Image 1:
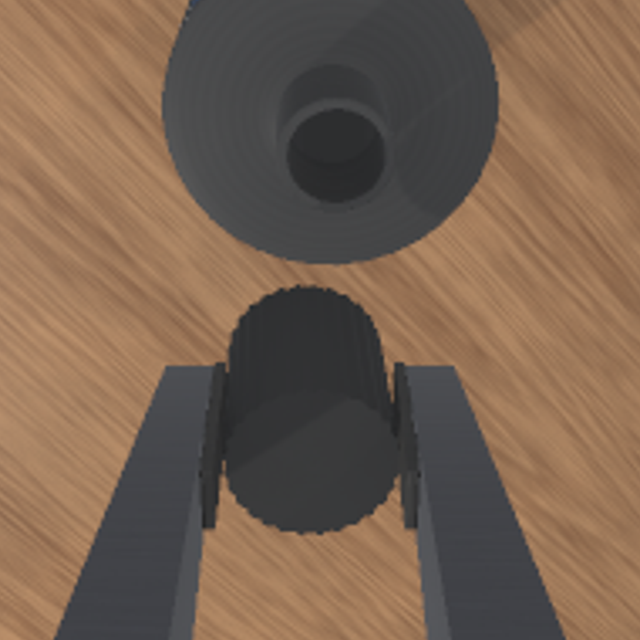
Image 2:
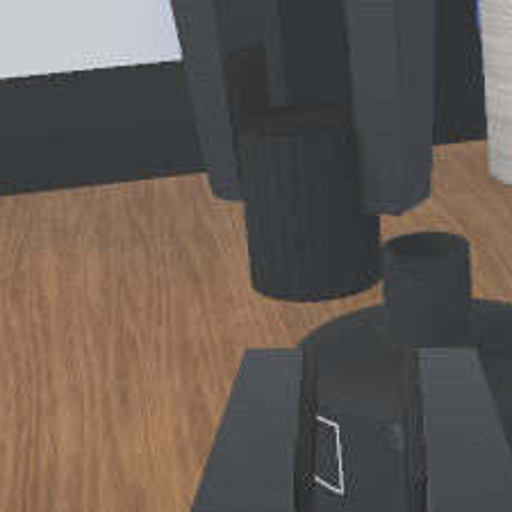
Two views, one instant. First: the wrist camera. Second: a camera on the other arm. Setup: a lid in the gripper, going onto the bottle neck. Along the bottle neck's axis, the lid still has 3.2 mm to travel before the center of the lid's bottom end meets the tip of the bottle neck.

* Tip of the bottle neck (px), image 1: [336, 156]
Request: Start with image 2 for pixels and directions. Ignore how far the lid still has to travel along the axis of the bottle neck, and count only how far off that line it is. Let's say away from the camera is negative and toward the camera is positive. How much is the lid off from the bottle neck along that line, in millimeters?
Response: +24.2 mm
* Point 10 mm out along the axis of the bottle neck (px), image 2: [421, 197]
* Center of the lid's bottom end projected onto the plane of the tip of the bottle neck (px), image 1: [304, 343]
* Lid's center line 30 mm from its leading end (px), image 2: [305, 119]
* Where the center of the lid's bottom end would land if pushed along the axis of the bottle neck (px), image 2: [318, 294]
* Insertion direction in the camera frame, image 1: [-0.02, -0.38, 0.92]
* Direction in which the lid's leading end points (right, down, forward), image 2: [0.06, 0.96, 0.27]
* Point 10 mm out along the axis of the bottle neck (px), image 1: [339, 181]
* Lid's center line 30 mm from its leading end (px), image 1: [312, 464]
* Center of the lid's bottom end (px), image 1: [304, 353]
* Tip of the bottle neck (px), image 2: [424, 244]
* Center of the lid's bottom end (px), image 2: [317, 277]
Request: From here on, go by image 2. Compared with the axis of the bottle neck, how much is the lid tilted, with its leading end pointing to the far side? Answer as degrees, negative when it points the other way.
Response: 1
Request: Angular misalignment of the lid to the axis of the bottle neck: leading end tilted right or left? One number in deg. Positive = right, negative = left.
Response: -1
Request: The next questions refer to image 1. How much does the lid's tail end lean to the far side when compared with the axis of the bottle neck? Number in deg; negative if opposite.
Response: 1
